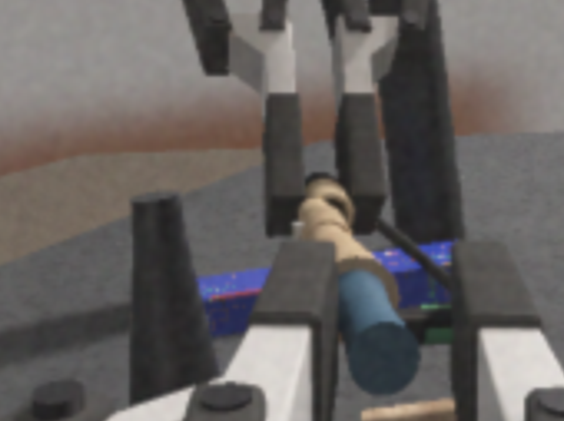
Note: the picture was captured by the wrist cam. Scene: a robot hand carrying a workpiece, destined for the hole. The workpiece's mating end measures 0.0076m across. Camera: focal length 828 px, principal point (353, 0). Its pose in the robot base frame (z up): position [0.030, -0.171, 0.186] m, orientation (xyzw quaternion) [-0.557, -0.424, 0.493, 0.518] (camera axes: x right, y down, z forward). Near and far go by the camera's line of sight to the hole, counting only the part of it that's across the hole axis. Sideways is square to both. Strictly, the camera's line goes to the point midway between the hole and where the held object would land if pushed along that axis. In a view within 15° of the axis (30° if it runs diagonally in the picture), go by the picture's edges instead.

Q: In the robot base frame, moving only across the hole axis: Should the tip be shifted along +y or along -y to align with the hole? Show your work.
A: Move right ≈ 3.3 mm, along [0.02, 0.95, 0.31]
Move farther from the camera ≈ 2.5 mm, along [-0.05, 0.31, -0.95]
y: 3.3 × 0.95 + 2.5 × 0.31 = 3.9 mm
=> +y
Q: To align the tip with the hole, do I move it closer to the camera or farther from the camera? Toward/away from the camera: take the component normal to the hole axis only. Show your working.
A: Tip at (314, 214), hole at (331, 216)
Gap along the axis ≈ 1.1 mm
Pushed straight in, it lands at (313, 213)
Its miss has a component of 10.4 px closer to the camera
Scale that way ≈ 4.22 px/mm
Offset = 10.4 / 4.22 = 2.5 mm
=> farther
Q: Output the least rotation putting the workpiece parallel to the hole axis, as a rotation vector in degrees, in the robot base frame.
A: [0, 2, 0]
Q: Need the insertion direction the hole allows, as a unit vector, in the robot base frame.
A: [-1.00, 0.00, 0.05]
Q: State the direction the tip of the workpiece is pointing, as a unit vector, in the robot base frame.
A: [-1.00, 0.00, 0.02]
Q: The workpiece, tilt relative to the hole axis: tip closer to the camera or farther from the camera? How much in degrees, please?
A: 2 degrees farther
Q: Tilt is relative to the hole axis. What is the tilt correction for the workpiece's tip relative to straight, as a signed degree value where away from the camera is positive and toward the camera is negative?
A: -2°
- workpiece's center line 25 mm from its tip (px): (328, 243)
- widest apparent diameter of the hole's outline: 35 px
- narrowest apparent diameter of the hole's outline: 33 px
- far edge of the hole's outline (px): (338, 231)
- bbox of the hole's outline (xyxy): [313, 199, 348, 233]
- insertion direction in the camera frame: [-0.16, -0.02, 0.99]
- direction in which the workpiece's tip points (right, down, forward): [-0.16, 0.02, 0.99]
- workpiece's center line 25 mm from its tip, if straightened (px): (328, 248)
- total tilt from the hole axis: 2 degrees
